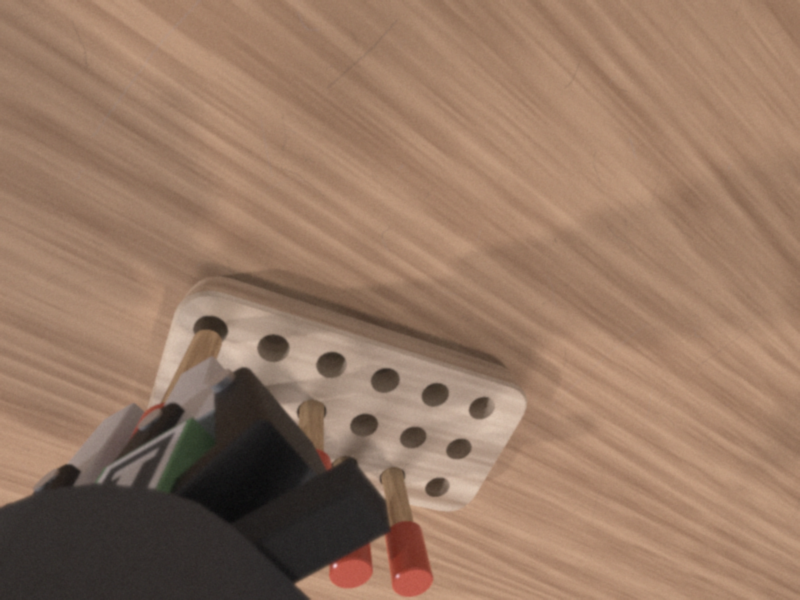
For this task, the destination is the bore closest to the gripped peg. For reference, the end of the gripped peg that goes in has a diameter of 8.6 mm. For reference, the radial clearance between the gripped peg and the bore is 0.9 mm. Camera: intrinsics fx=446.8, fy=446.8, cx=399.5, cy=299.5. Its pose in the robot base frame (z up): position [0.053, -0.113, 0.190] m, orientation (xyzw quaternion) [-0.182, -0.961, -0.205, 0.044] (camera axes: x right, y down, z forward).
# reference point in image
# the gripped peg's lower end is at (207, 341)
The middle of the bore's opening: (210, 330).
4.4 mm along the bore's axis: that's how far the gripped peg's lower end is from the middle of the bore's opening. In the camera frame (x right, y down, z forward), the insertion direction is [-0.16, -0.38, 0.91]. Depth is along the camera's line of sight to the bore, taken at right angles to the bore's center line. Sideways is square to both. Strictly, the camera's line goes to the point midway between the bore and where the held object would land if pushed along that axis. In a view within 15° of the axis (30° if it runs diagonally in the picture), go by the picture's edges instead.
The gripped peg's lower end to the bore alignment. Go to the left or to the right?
left
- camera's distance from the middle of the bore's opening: 15.4 cm
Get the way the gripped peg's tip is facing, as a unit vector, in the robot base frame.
[0.01, -0.03, -1.00]
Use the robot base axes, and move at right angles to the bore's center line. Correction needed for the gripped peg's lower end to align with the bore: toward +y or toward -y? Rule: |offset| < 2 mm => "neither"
neither
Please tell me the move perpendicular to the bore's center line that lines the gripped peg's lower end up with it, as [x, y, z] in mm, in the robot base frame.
[-0.7, -1.4, 0.0]
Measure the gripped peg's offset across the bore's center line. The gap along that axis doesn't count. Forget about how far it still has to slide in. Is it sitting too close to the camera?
No
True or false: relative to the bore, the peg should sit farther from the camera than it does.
False
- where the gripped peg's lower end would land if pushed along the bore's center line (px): (211, 334)
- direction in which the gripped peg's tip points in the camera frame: [-0.18, -0.40, 0.90]
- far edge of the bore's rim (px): (204, 343)
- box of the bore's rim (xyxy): [193, 315, 228, 345]
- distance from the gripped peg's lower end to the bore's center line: 1.5 mm
